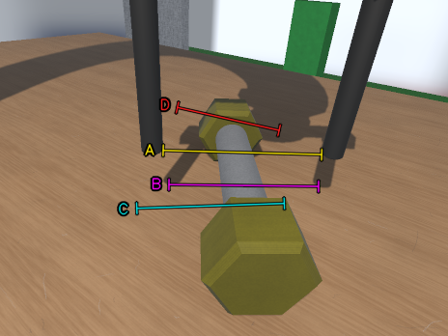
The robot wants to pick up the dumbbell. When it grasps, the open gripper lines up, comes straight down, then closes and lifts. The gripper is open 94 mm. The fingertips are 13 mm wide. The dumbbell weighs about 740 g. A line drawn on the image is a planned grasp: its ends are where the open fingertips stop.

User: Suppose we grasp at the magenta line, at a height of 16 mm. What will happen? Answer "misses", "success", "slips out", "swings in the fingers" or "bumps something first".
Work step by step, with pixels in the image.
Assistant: Open fingertips: (168, 184) and (318, 186)
Way in: clear.
The fingers overlap it by 18 mm from their tips.
Width at the pads: 23 mm
Once gripped, the pads press on it head-on.
Weight: about 740 g
Center of mass: (239, 174), 4 mm horizontally from the middle of where it's gripped
The pads can hold that.
Answer: success
